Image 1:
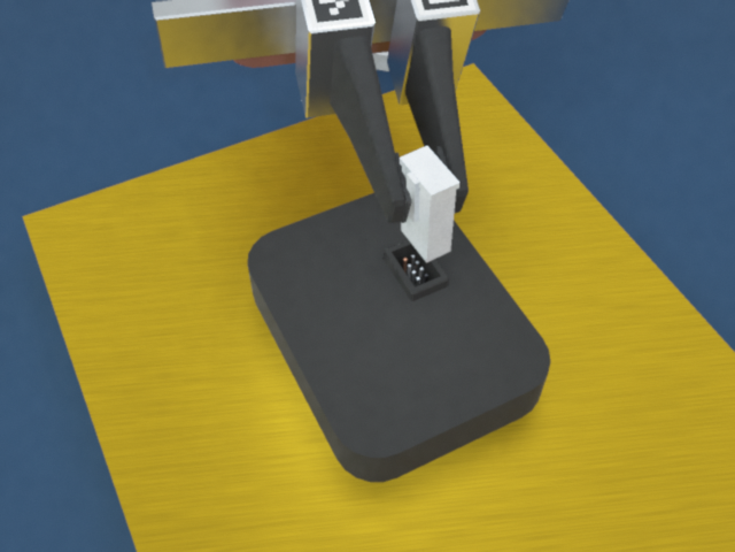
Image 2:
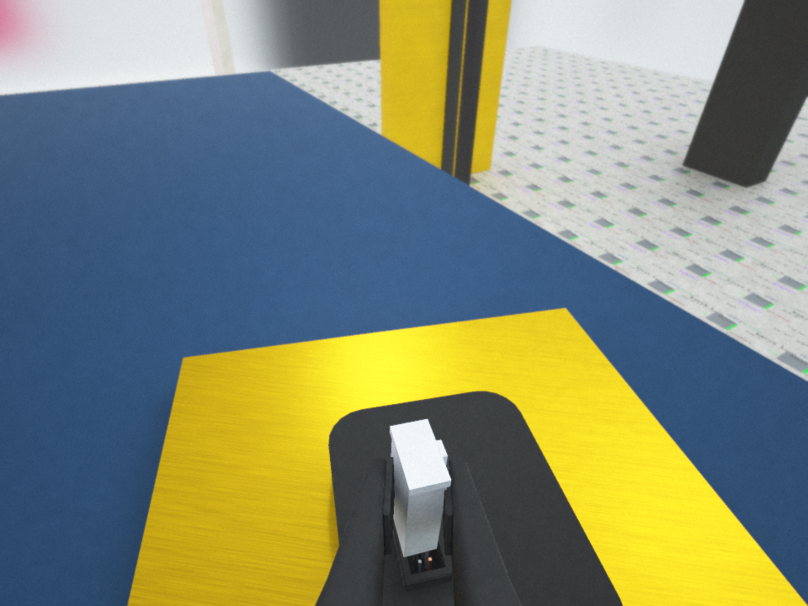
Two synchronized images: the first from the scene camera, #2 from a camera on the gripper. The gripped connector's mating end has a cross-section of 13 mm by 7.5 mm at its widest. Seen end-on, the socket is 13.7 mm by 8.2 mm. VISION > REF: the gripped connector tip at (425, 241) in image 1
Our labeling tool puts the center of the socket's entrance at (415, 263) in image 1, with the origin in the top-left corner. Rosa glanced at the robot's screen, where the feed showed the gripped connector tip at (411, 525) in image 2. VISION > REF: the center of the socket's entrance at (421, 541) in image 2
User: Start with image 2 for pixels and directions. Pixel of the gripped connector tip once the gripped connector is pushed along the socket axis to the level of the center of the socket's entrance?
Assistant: (411, 543)

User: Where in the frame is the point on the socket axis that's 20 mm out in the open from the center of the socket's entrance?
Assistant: (424, 494)

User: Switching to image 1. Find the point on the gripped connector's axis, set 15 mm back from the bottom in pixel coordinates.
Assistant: (427, 204)

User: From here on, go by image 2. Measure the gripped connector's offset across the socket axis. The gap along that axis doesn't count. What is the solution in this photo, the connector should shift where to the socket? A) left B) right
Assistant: B

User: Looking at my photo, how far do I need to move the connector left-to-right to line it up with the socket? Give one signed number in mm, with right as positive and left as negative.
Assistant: +2.4 mm

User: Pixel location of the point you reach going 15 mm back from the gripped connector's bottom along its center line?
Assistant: (415, 488)

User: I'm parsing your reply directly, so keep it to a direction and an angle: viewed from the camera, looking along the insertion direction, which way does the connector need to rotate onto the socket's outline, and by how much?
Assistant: clockwise 2.9°

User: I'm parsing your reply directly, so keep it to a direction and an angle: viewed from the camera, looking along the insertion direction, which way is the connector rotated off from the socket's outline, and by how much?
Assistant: counterclockwise 2.9°

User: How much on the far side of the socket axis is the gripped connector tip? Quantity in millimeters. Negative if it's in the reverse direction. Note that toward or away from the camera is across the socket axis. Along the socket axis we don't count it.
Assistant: -0.8

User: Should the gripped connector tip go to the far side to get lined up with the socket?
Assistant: yes

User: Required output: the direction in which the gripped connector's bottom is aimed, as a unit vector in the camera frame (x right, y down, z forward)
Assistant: [-0.04, 0.80, 0.60]

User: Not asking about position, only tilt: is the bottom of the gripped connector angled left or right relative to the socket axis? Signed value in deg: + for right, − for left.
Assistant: -1.5

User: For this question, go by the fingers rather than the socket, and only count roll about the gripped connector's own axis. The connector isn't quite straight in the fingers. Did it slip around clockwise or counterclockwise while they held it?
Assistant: It slipped around counterclockwise, 16.4 degrees.

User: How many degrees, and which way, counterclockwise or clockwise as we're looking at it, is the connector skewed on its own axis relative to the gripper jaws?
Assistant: 16.4 degrees counterclockwise

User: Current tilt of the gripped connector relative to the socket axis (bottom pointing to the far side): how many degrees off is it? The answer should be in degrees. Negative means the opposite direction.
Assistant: 0.0

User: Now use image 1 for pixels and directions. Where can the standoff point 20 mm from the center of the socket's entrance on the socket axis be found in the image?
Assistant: (419, 216)

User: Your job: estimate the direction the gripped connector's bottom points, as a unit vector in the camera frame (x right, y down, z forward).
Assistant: [0.02, 0.60, 0.80]

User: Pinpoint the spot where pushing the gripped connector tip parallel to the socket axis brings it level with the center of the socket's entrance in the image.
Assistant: (423, 260)
